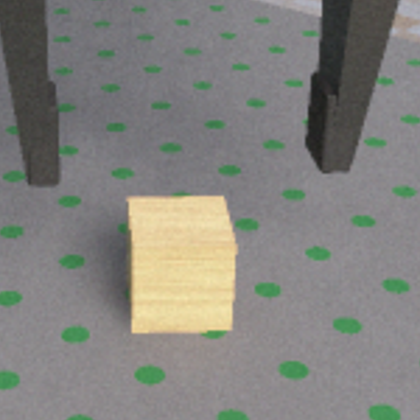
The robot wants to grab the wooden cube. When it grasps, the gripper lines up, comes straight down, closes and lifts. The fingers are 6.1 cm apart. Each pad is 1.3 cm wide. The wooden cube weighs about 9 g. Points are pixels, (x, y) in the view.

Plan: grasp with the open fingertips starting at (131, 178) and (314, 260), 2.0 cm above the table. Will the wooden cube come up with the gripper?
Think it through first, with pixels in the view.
Way in: clear.
The fingers overlap it by 0.5 cm from their tips.
They meet a corner or a slope.
That's too steep for friction to hold.
Answer: No
